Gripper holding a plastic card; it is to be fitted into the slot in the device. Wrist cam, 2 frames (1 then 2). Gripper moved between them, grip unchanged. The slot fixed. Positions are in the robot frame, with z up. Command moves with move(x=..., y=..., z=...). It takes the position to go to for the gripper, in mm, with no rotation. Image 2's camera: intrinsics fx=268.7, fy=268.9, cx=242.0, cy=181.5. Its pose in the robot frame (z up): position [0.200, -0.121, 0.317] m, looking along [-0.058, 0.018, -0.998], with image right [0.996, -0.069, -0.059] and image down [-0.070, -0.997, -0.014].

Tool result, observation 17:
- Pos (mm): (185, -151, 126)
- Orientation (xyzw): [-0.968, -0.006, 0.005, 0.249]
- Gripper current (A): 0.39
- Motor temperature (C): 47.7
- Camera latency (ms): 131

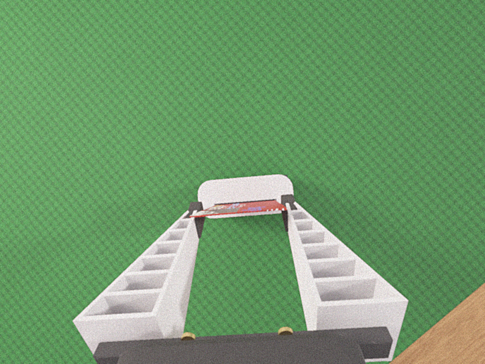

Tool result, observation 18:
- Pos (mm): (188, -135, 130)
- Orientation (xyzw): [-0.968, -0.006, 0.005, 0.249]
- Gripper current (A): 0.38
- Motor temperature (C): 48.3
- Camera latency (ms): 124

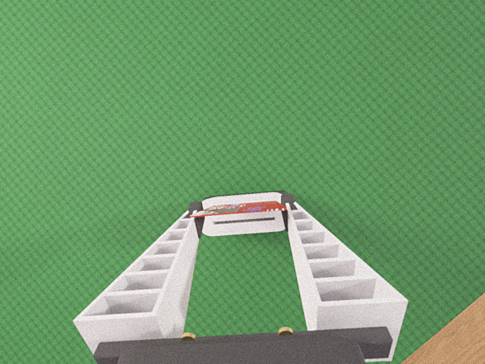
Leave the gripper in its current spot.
move(x=188, y=-135, z=130)

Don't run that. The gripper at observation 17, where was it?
(185, -151, 126)

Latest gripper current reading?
0.38 A
